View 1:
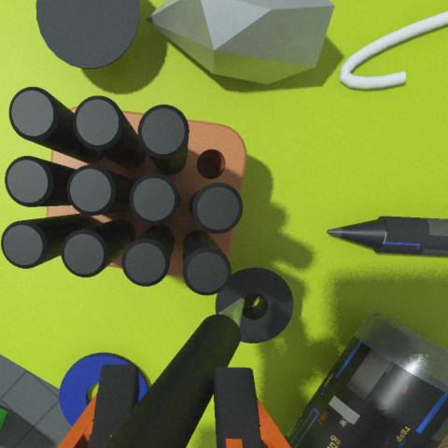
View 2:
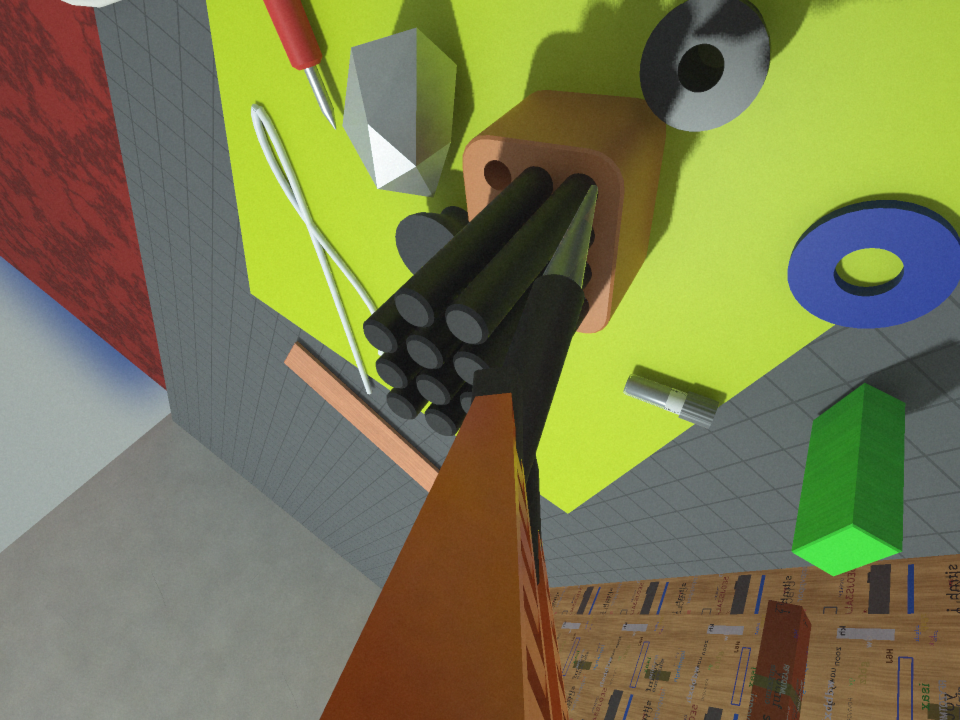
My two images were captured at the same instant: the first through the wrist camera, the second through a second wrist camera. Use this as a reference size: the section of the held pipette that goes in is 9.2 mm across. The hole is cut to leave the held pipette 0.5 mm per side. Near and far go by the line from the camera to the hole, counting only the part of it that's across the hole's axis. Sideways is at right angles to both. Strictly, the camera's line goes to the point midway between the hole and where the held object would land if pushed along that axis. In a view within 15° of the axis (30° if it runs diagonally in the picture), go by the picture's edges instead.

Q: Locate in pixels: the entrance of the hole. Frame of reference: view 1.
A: (211, 164)
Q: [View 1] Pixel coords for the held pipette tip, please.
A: (241, 300)
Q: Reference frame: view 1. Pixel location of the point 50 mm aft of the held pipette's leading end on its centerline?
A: (201, 362)
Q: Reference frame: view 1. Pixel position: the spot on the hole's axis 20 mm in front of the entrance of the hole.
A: (214, 159)
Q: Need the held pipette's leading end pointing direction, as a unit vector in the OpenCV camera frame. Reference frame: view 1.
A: [0.35, -0.31, 0.88]
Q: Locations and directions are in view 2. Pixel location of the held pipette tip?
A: (594, 187)
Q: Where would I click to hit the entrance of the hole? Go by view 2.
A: (497, 175)
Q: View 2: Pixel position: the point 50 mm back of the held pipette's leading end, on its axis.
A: (532, 366)
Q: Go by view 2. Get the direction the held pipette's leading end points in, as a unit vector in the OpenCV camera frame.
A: [0.34, -0.84, 0.42]
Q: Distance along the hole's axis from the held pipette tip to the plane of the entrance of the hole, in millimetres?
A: 26.4 mm
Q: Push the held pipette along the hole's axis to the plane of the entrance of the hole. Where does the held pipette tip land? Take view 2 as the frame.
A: (630, 143)
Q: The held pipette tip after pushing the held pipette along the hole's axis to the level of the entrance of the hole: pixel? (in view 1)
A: (233, 286)
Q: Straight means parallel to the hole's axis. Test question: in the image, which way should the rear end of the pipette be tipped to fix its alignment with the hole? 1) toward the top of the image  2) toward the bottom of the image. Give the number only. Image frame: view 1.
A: 1
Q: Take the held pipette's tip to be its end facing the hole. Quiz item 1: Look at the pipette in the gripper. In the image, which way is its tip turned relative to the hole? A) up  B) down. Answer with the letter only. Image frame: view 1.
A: A
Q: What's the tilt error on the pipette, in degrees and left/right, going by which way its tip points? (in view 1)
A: 16.8° right
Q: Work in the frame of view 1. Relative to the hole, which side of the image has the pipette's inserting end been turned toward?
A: Right
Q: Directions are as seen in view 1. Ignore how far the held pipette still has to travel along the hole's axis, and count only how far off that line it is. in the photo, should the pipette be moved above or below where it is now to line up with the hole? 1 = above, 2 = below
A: 1
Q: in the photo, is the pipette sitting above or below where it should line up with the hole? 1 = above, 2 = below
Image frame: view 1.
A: 2
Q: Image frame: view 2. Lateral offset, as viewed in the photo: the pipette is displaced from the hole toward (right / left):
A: Right
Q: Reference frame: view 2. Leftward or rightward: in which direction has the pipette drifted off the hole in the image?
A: Rightward
